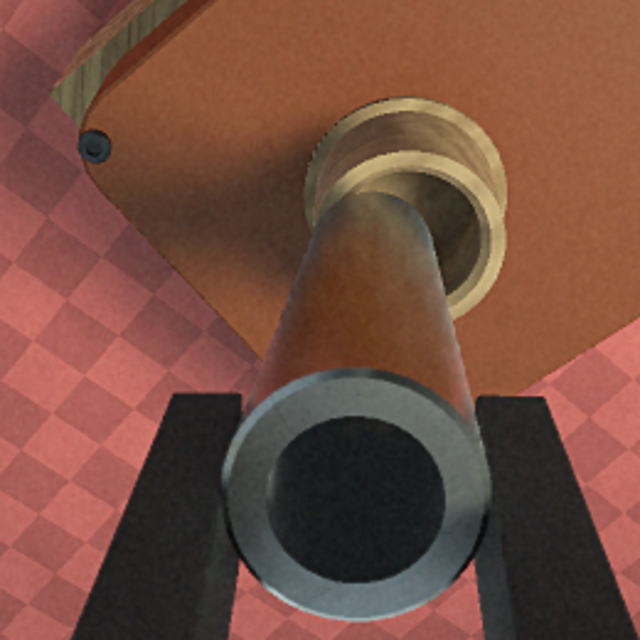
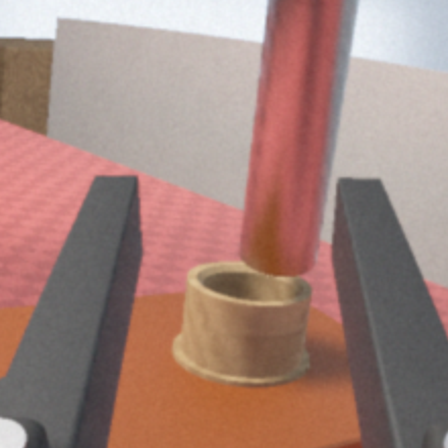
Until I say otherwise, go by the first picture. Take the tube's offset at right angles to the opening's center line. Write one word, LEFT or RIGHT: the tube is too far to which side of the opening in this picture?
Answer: LEFT

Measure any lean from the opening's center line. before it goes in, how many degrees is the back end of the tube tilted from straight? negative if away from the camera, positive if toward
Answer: +16°

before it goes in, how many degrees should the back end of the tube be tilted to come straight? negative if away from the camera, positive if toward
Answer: -16°

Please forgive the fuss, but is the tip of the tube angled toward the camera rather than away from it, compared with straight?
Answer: No

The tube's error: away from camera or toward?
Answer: Toward the camera.
